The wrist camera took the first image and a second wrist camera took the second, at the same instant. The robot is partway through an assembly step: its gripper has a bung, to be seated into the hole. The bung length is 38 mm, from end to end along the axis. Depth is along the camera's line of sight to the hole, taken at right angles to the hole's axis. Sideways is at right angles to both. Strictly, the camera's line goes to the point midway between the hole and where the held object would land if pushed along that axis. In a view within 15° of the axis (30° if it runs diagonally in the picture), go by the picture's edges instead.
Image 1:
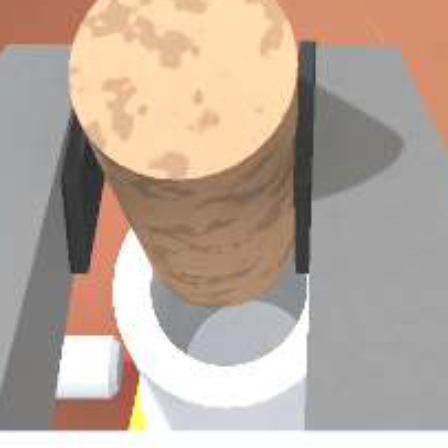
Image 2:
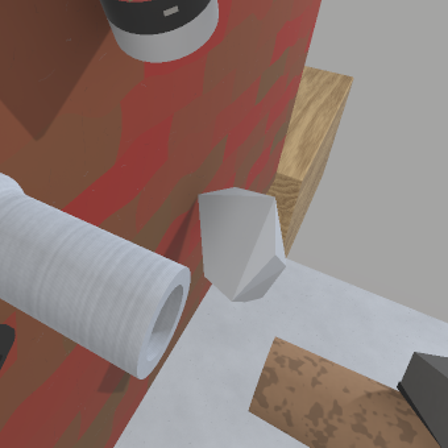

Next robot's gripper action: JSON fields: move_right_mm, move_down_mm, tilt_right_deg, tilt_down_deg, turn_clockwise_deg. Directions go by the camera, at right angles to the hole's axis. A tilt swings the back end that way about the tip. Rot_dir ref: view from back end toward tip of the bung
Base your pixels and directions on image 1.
{"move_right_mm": -0.3, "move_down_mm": 0.1, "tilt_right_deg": 0, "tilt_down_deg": 0, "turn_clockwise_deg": 0}
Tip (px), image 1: (220, 229)
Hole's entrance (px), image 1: (229, 283)
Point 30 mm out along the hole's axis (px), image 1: (206, 187)
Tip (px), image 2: (262, 372)
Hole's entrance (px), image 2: (165, 322)
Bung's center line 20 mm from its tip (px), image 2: (393, 440)
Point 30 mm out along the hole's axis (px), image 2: (338, 410)
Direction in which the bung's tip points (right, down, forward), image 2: [-0.86, -0.30, 0.41]
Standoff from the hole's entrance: 17.9 mm
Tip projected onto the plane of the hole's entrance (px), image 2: (165, 323)
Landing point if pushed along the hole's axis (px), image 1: (232, 282)
